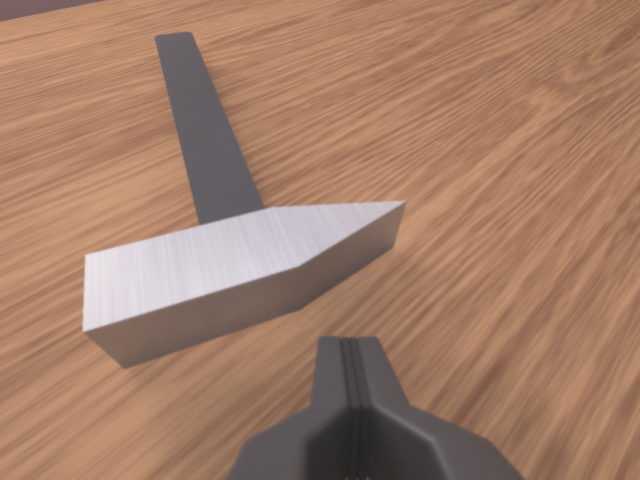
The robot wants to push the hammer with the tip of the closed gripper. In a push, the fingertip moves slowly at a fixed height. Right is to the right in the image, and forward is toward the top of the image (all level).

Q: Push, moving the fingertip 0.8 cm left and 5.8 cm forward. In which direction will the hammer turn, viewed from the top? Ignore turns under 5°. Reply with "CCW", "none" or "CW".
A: CCW

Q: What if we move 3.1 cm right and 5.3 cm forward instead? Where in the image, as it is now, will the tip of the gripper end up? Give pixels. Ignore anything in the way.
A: (421, 231)
